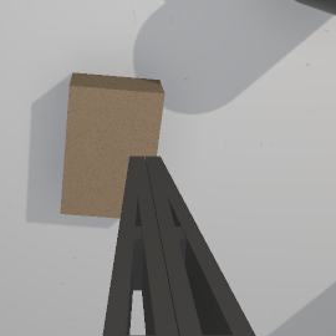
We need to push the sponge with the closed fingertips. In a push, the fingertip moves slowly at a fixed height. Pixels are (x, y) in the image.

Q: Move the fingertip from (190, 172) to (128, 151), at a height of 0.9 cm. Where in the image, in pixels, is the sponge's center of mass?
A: (110, 146)

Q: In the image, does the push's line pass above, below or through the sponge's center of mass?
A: Through it

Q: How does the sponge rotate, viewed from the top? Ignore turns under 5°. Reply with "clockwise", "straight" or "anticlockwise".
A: straight
